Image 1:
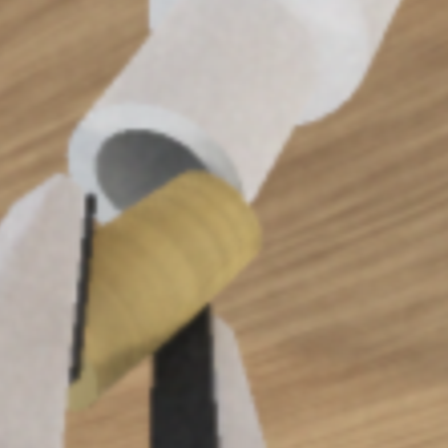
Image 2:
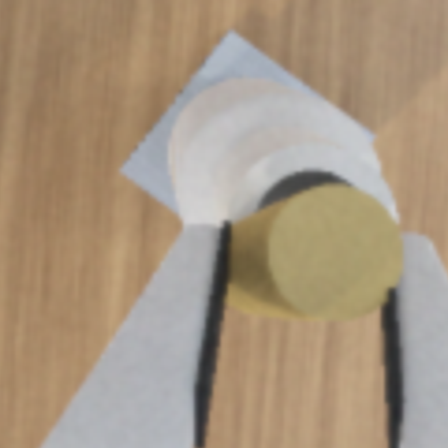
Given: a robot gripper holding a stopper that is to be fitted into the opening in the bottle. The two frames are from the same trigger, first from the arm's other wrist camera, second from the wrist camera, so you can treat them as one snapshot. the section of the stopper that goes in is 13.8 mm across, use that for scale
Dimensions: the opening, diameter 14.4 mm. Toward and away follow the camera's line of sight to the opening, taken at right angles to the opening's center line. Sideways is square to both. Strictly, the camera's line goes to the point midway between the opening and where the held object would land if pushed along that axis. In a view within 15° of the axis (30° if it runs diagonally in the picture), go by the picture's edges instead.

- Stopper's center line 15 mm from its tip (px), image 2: (298, 259)
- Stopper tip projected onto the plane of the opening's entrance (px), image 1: (221, 208)
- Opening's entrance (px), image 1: (153, 181)
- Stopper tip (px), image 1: (214, 218)
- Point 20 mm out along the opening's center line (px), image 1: (77, 289)
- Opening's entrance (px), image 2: (312, 226)
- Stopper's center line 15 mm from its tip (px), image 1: (124, 288)
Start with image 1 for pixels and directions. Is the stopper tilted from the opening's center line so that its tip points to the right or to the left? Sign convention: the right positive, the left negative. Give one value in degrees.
15
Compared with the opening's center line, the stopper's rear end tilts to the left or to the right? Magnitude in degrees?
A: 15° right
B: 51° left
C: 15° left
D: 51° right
C
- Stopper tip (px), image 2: (259, 265)
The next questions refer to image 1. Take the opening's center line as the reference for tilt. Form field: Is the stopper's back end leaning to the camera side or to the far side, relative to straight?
The back end leans 8° to the far side.
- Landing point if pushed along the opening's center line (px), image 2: (258, 262)
